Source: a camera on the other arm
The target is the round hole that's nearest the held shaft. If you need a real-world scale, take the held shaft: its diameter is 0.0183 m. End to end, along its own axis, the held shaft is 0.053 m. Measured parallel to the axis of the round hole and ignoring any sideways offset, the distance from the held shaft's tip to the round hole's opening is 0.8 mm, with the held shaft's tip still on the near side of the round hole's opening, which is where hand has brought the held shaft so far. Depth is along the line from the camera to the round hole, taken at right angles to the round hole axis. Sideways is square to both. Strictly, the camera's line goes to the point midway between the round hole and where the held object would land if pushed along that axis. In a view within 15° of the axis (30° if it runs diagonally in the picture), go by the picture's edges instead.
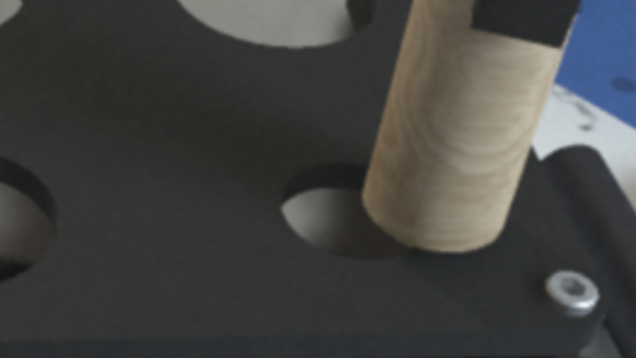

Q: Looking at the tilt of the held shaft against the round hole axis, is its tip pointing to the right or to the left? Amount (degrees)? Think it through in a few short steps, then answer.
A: Tip at (429, 218)
20 mm back along its center line: (467, 94)
If it were straight, that would be at (468, 98)
The difference has a component of 2.5 px to the left
At about 8.35 px/mm, that's 2.5 / 8.35 = 0.3 mm
Its back end leans asin(0.3 / 20) = 1° that way, so its tip points to the right
Answer: 1° right
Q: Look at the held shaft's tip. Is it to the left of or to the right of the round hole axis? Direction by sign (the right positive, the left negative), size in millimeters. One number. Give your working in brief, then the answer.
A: Tip at (429, 218), round hole at (354, 209)
Gap along the axis ≈ 0.8 mm
Pushed straight in, it lands at (427, 222)
Its miss has a component of 73.7 px to the right
Scale that way ≈ 7.69 px/mm
Offset = 73.7 / 7.69 = 9.6 mm
Answer: 9.6
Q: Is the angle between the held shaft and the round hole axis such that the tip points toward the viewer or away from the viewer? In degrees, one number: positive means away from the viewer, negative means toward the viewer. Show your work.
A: If it were straight, the held shaft would be seen about 51° from end-on
It's seen about 53° from end-on
Its back end leans 53 - 51 = 2° away from the viewer, so its tip points toward the viewer
Answer: -2
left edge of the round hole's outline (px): (283, 189)
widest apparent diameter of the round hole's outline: 150 px
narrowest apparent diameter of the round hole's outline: 93 px
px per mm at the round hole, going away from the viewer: 4.8
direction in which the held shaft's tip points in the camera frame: [-0.04, 0.75, 0.66]
